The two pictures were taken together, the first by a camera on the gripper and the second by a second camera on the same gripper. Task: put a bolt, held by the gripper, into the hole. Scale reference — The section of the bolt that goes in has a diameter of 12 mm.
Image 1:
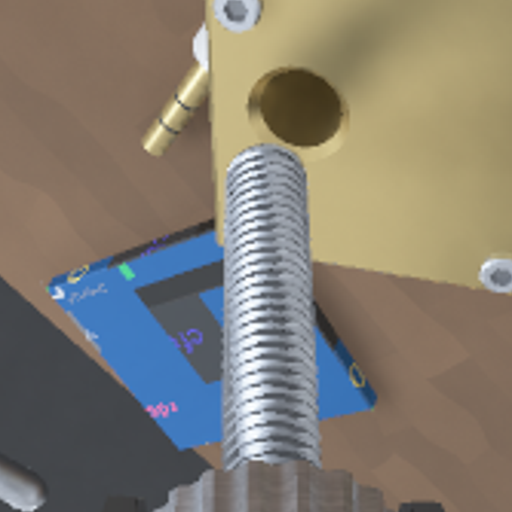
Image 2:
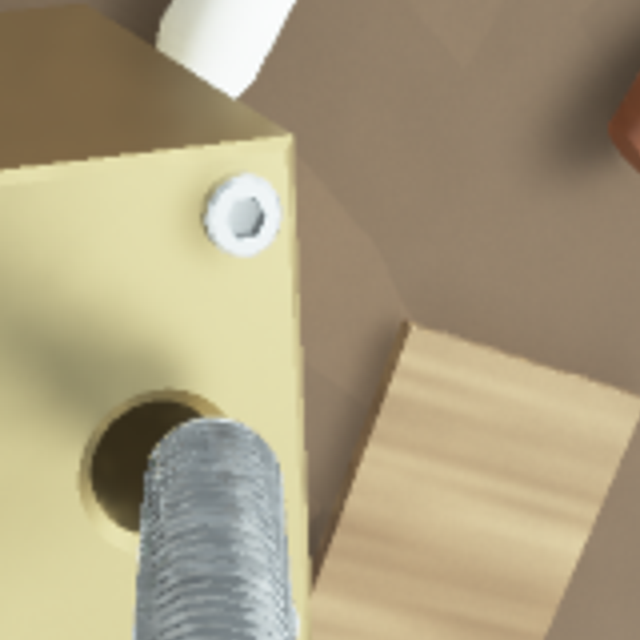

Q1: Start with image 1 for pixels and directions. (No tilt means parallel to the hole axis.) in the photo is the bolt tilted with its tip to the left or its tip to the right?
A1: left

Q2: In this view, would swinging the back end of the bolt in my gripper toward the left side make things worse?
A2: No

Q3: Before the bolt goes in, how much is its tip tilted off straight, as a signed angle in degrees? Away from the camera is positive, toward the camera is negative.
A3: +6°

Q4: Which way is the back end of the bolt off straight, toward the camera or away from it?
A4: Toward the camera, by 6°.

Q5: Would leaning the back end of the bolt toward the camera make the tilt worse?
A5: Yes

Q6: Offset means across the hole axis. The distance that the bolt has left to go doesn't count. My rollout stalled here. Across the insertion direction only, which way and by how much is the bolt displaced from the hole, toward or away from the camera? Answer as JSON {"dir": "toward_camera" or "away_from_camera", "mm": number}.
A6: {"dir": "away_from_camera", "mm": 3}
